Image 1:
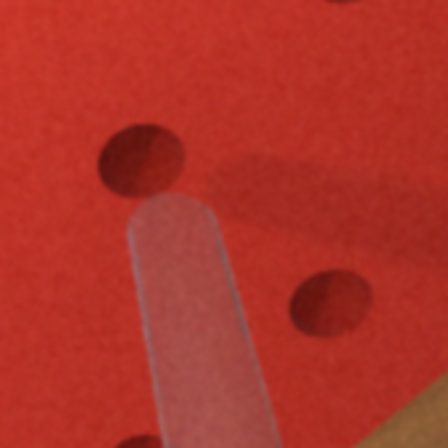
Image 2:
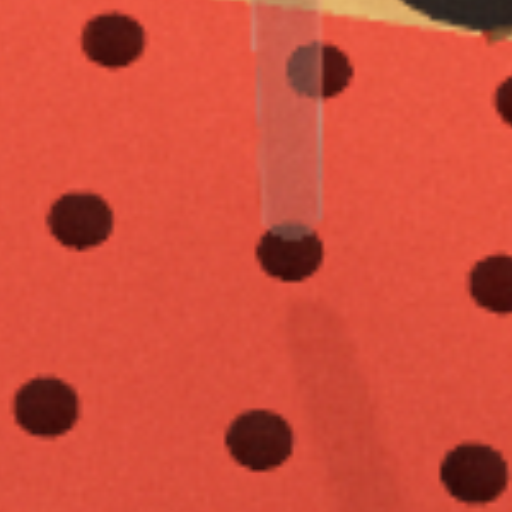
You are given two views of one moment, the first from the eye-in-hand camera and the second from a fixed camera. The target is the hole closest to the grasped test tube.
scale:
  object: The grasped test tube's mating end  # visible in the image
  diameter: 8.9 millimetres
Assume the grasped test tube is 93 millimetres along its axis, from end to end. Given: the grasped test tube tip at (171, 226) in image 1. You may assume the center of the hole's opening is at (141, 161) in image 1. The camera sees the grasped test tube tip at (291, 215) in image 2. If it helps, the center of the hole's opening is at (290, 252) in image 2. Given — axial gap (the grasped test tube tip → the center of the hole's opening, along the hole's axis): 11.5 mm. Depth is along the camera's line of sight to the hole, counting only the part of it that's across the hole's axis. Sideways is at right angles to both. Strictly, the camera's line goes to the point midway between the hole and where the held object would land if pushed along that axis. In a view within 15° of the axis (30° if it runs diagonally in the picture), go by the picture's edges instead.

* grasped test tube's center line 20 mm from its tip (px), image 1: (201, 355)
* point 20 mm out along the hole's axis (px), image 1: (199, 270)
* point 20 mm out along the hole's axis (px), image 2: (300, 184)
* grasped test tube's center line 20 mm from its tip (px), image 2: (289, 128)
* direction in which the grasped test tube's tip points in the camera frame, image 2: [0.09, 0.53, 0.84]
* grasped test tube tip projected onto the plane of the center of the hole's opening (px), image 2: (285, 254)
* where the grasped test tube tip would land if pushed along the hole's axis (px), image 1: (140, 167)

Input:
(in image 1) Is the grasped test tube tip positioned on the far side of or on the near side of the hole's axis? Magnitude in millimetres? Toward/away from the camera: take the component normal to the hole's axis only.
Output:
far side, 1 mm

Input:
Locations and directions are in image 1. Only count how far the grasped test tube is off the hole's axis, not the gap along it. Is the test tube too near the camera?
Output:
No

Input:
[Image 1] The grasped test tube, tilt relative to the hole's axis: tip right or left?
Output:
right

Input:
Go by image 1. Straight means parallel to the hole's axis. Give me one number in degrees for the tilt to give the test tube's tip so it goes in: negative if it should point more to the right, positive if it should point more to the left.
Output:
+8°
